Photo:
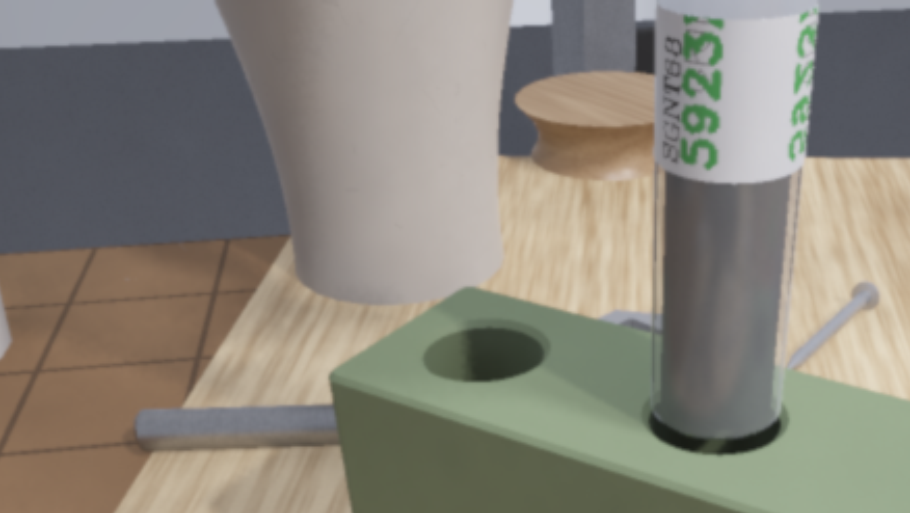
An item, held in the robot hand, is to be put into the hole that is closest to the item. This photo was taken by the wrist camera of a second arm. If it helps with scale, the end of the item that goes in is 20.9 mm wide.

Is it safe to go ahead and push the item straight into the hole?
Yes. It's lined up and straight, so push it straight in.
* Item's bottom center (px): x=715, y=408
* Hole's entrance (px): x=714, y=415
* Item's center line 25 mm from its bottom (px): x=723, y=263
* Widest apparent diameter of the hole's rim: 133 px
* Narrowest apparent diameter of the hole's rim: 68 px
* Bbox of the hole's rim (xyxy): [648, 382, 781, 450]
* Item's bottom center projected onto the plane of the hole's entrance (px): x=714, y=415
